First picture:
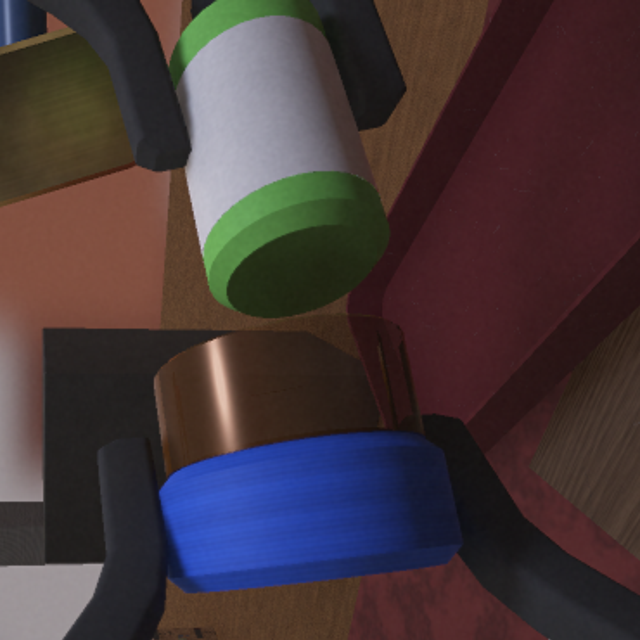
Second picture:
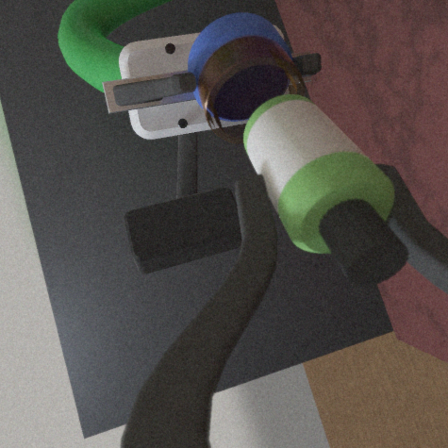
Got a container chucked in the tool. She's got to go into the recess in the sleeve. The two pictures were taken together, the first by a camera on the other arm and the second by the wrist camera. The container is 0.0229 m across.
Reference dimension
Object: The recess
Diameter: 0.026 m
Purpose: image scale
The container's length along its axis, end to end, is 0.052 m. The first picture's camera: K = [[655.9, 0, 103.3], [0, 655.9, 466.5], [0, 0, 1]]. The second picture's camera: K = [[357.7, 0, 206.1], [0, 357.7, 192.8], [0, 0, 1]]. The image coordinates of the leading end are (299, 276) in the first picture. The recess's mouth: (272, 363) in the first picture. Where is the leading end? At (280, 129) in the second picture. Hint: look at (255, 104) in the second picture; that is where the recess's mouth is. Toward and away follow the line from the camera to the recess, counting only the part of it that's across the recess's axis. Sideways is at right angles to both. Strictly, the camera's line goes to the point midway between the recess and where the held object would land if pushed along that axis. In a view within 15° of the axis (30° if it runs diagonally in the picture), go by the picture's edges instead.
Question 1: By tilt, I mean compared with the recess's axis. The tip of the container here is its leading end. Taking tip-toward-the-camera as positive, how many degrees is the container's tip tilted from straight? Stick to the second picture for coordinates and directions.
-9 degrees

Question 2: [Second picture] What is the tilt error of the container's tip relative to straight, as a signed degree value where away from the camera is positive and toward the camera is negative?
+9°

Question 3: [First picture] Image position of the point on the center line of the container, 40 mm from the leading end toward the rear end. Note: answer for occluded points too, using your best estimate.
(241, 54)

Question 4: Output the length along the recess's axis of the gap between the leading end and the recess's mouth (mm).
10.4 mm

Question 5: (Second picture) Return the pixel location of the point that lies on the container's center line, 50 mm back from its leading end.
(372, 258)

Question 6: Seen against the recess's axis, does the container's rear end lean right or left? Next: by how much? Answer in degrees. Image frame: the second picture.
right, 4°

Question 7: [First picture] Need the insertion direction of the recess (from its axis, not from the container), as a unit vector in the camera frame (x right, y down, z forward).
[0.12, 0.98, -0.18]

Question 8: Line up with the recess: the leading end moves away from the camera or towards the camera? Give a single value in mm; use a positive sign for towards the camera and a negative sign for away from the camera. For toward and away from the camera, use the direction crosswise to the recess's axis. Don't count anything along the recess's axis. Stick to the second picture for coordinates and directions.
4.0

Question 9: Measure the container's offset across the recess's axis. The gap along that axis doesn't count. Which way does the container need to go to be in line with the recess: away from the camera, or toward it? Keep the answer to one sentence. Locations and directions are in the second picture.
It needs to go toward the camera.

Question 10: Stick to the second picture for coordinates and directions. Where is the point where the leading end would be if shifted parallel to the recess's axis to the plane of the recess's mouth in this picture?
(269, 109)

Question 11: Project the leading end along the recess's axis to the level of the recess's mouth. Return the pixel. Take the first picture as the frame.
(313, 353)

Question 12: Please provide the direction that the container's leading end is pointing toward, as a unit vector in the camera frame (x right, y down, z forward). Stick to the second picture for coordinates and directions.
[-0.17, -0.60, 0.78]

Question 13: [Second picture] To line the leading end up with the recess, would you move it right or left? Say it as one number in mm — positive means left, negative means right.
3.2

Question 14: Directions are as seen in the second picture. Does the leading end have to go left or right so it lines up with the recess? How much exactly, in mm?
left, 3.2 mm

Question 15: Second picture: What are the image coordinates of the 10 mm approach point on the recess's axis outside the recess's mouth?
(265, 124)
